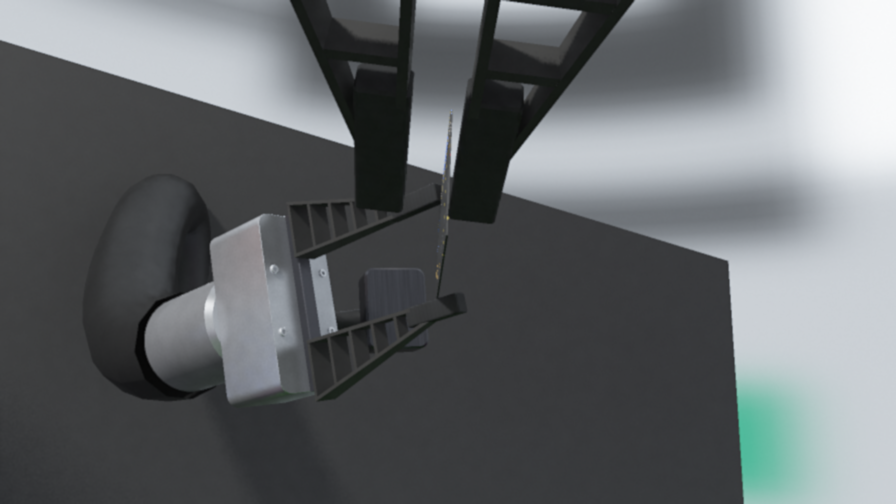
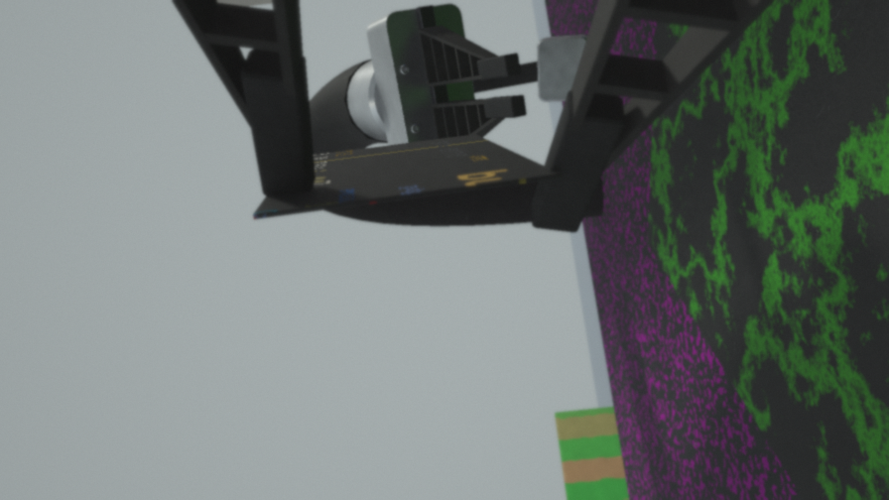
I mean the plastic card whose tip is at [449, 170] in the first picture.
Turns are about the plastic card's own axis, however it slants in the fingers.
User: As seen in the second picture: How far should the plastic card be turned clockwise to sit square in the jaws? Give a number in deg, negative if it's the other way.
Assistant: 14

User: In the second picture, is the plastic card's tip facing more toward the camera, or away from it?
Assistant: away

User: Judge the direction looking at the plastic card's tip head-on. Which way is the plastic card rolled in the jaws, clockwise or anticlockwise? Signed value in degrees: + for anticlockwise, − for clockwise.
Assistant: -14
